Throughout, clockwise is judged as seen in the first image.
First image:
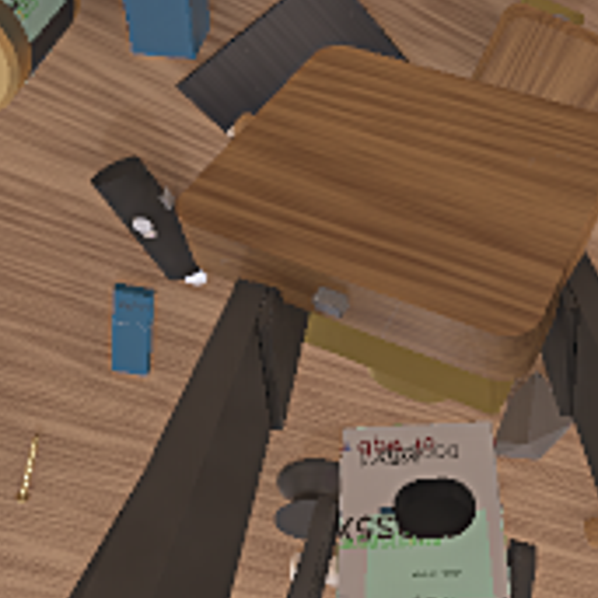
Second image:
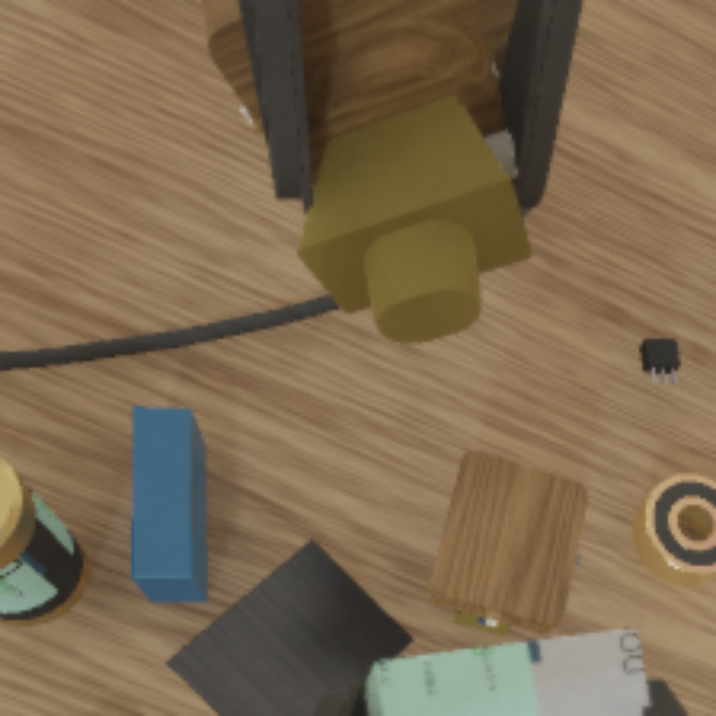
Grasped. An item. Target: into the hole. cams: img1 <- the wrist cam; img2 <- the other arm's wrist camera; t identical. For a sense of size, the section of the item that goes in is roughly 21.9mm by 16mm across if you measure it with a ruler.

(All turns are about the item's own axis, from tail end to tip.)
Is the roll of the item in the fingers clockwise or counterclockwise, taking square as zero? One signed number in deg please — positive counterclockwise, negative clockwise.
-27

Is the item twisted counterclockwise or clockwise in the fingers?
clockwise

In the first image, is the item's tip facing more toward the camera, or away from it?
away
